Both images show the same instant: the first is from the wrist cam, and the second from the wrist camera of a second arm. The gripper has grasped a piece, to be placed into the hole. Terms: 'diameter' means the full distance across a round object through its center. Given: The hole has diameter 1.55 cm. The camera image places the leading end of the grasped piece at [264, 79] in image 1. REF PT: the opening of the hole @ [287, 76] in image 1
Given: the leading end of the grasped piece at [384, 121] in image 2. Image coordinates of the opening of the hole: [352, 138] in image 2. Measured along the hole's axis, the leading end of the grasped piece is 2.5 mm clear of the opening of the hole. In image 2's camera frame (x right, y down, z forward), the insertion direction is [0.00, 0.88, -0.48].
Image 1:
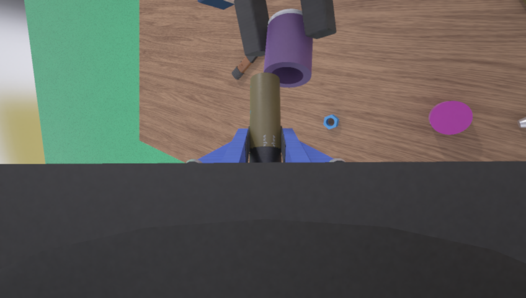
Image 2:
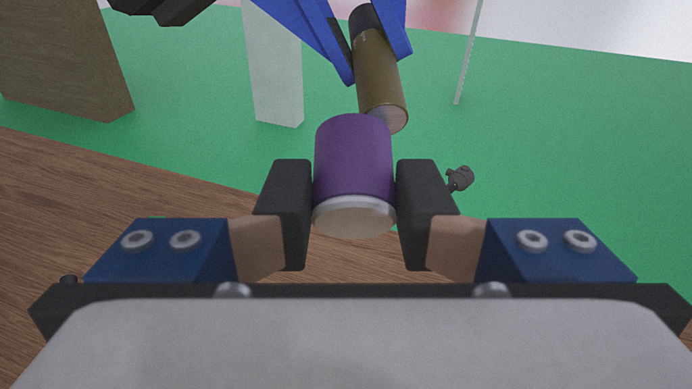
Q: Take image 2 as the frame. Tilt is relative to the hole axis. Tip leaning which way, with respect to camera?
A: Toward the camera.
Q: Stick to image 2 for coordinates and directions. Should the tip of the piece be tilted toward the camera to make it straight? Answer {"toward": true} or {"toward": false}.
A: {"toward": false}
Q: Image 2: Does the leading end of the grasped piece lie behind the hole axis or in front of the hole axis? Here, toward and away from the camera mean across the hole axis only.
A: in front
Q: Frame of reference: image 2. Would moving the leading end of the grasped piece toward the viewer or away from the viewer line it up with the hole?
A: away
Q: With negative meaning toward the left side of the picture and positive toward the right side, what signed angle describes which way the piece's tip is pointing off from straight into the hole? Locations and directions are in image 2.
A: +4.3°
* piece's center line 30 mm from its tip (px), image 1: [265, 140]
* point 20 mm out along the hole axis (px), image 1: [284, 115]
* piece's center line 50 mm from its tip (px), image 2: [367, 21]
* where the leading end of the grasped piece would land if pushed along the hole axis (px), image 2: [385, 128]
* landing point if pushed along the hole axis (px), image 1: [265, 75]
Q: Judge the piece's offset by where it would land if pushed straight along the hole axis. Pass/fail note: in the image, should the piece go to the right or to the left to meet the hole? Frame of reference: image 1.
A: To the right
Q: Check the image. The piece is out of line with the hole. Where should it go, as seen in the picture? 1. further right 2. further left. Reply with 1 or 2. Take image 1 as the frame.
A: 1
